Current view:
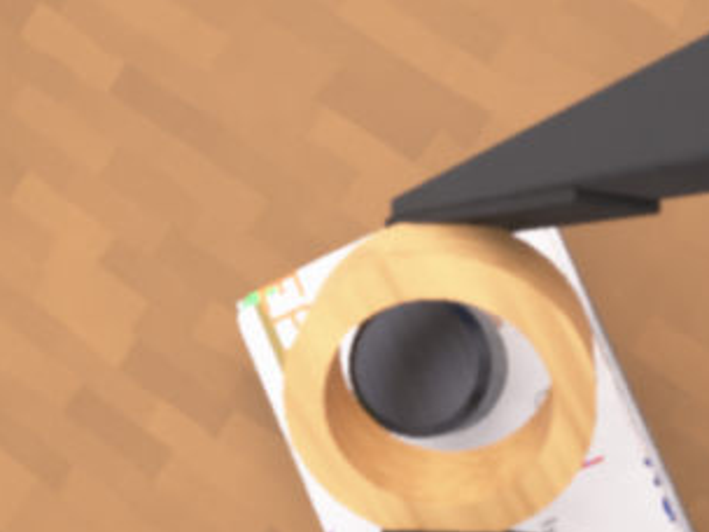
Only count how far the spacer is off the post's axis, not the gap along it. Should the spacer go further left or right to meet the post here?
left
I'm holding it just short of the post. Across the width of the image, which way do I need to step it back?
To the left.
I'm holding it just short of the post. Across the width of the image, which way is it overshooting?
To the right.
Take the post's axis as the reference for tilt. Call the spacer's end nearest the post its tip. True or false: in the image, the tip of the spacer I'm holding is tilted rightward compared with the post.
False
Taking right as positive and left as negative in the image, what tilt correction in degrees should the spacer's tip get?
6°
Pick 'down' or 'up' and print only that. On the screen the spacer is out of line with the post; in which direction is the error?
up
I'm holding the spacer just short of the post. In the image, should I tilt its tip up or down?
Down
